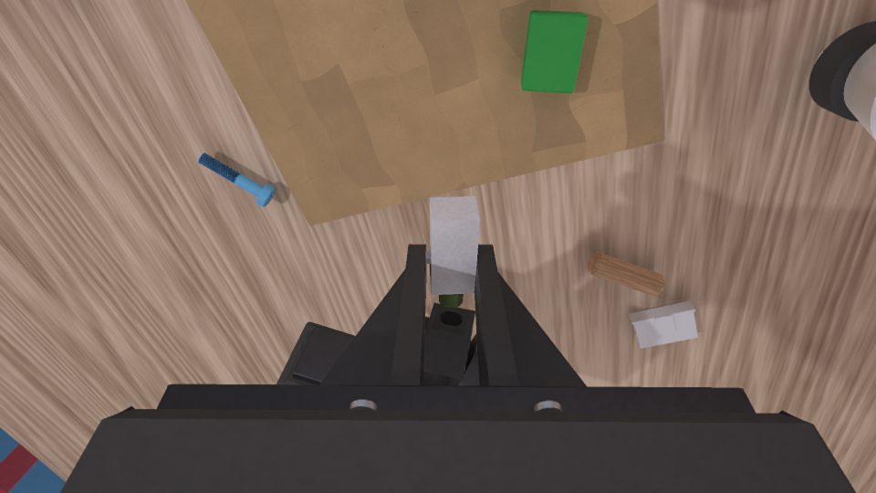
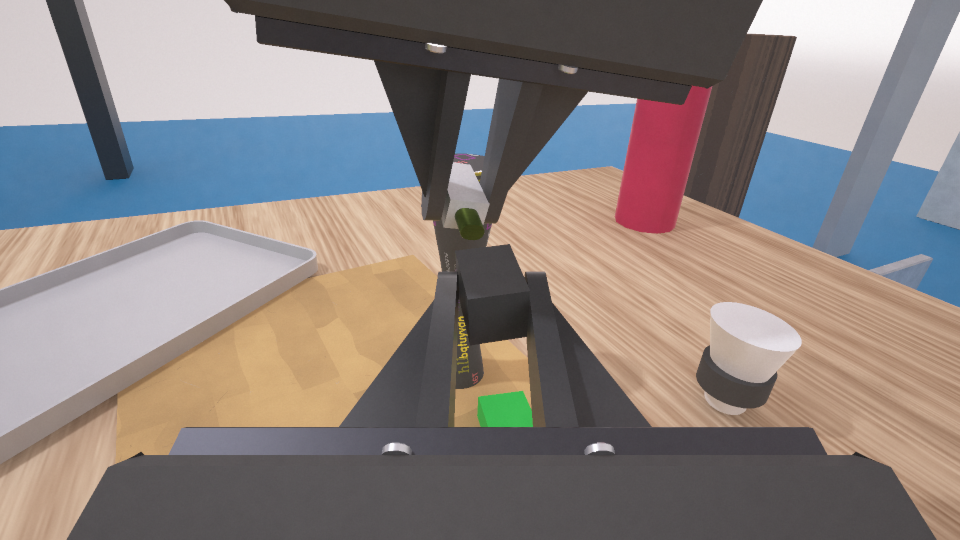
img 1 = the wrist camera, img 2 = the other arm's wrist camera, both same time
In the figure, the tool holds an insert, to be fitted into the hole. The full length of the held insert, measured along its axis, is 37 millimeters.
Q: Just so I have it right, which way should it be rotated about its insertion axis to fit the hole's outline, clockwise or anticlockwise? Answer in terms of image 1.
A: Clockwise
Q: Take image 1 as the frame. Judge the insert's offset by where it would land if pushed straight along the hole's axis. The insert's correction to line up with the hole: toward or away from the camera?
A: Away
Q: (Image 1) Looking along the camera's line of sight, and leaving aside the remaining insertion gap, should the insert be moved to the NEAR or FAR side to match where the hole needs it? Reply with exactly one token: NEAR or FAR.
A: FAR
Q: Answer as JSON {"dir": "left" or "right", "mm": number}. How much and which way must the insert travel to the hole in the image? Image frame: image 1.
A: {"dir": "right", "mm": 1}
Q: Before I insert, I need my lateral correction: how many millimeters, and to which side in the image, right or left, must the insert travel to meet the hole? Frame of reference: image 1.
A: 1 mm, right
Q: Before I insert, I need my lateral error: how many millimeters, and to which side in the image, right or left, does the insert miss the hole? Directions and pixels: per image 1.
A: 1 mm, left
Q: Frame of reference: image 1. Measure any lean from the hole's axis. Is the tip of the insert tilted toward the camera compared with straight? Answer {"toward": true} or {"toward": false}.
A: {"toward": false}
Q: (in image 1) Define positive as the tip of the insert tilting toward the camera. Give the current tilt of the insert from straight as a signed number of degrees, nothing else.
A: -3.0
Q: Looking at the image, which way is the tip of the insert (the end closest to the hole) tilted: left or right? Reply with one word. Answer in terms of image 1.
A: right
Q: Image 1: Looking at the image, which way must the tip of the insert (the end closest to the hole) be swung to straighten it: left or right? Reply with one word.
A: left
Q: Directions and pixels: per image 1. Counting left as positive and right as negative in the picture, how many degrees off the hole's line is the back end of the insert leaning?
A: 2.4°
